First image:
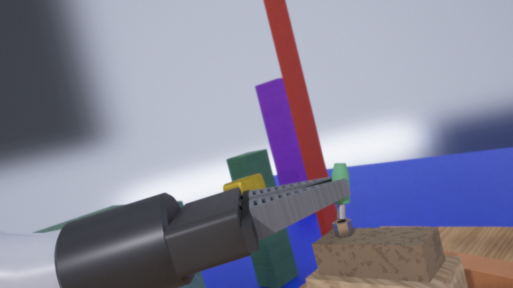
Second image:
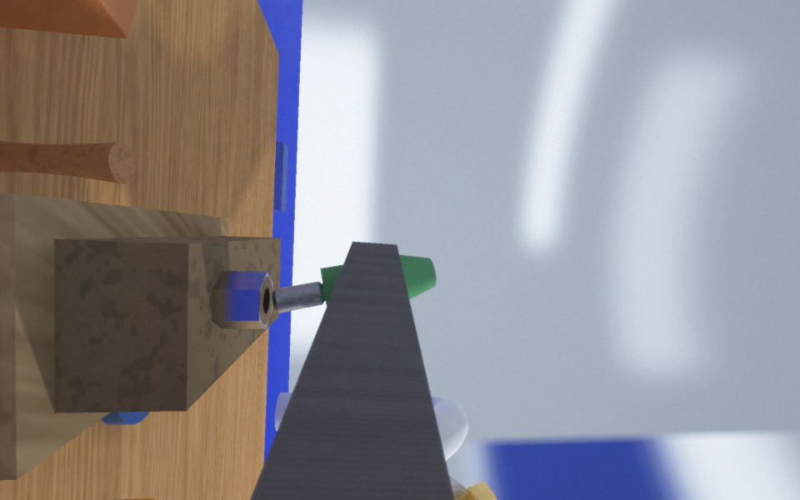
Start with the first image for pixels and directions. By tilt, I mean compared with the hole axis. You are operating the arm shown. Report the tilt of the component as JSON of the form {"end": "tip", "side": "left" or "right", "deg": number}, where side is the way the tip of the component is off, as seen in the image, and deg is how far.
{"end": "tip", "side": "left", "deg": 12}
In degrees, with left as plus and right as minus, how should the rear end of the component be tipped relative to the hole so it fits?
+12°
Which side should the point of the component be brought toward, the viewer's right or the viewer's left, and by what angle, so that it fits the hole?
The viewer's right, 12°
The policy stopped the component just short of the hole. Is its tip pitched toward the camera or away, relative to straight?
Its tip is pitched toward the camera.
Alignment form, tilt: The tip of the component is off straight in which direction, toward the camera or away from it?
The tip is off straight by 5° toward the camera.
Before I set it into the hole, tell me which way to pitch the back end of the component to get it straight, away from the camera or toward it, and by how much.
Toward the camera by 5°
